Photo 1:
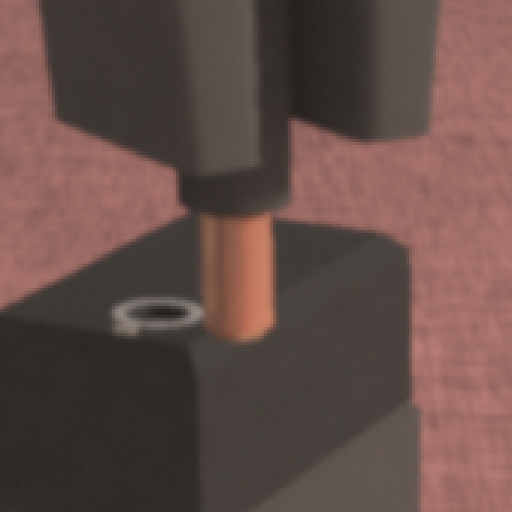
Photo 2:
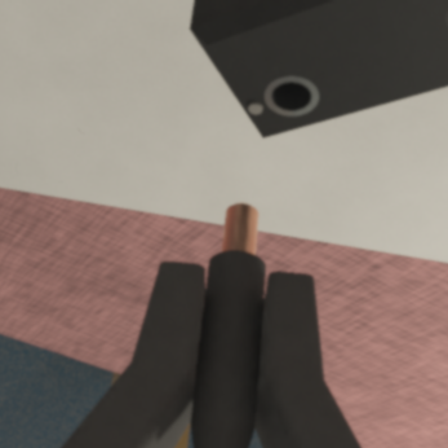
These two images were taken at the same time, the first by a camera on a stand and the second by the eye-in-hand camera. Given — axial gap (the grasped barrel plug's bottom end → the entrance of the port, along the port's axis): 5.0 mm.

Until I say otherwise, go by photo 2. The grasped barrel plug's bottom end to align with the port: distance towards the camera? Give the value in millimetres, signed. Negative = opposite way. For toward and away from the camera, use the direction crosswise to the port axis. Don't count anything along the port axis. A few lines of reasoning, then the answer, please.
Photo 2: tip at (242, 209), port at (291, 96)
Photo 1: tip at (237, 333), port at (157, 313)
Let g be the gap along the axis, d the offset away from photo 2's camera, and s the offset to the right in photo 2
s ≈ -6.2 mm
In photo 2 it looks 18.2 mm out along the axis: 0.72 g + 0.7 d + 0.03 s = 18.2
In photo 1 it looks -1.6 mm out along the axis: 0.95 g - 0.25 d + 0.16 s = -1.6
Solving: g = 4.9 mm, d = 21.2 mm
Answer: 21.2
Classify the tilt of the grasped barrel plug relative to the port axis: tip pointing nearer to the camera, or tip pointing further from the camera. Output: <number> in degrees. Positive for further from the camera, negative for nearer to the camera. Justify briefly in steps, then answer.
If it were straight, the grasped barrel plug would be seen about 54° from end-on
It's seen about 54° from end-on
Its back end leans 54 - 54 = 0°
Answer: 0
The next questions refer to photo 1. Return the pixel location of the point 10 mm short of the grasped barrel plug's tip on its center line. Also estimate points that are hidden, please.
(234, 212)
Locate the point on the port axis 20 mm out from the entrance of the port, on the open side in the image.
(151, 91)
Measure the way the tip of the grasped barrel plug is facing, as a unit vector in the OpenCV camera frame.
[0.05, 0.98, 0.17]
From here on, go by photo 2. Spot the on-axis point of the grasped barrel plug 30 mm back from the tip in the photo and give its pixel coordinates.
(227, 376)
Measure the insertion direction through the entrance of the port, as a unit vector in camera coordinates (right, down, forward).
[0.09, -0.88, 0.48]
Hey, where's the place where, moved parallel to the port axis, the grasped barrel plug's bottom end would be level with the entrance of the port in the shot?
(244, 185)
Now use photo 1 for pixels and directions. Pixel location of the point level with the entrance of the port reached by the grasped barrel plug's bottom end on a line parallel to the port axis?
(239, 392)
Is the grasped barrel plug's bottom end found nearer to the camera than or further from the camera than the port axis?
Nearer
